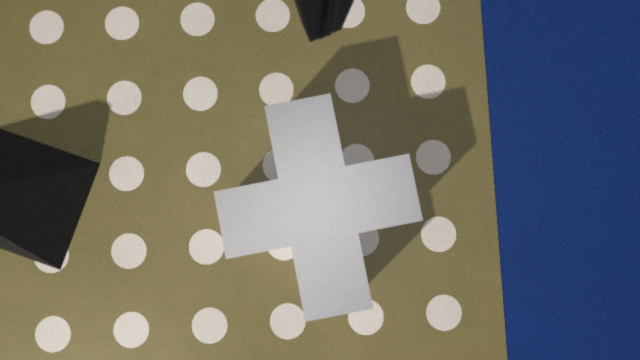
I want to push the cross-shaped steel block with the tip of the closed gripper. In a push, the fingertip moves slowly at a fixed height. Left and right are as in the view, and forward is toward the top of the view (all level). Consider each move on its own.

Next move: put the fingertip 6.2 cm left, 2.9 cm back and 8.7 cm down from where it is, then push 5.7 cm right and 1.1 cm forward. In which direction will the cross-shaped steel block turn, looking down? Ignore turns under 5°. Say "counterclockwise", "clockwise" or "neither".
clockwise

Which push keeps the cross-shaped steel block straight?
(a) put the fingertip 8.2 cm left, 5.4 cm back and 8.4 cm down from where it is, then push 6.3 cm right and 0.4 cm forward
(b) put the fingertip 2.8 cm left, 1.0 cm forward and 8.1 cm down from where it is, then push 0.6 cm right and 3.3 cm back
(a)

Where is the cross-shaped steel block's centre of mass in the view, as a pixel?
(318, 205)

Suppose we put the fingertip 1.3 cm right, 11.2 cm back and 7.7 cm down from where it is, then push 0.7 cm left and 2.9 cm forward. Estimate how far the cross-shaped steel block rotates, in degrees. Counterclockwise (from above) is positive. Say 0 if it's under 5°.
0

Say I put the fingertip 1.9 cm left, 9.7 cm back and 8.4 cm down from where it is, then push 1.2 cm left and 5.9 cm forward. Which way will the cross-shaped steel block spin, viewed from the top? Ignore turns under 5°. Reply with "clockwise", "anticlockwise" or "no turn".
clockwise

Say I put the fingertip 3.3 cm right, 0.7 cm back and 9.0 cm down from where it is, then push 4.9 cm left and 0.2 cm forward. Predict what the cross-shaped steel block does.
It slides, and turns counterclockwise by about 25° (seen from above).

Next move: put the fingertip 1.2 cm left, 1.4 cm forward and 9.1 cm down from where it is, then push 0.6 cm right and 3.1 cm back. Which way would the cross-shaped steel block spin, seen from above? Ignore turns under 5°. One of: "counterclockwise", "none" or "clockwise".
none

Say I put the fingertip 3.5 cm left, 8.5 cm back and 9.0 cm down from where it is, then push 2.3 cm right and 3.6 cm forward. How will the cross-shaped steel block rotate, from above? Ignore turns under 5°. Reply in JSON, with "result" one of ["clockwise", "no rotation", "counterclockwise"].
{"result": "clockwise"}

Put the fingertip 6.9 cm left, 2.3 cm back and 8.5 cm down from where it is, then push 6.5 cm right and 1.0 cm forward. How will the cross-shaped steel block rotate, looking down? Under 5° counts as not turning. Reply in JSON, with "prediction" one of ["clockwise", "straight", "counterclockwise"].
{"prediction": "clockwise"}

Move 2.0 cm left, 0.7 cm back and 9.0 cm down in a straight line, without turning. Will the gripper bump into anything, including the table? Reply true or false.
true
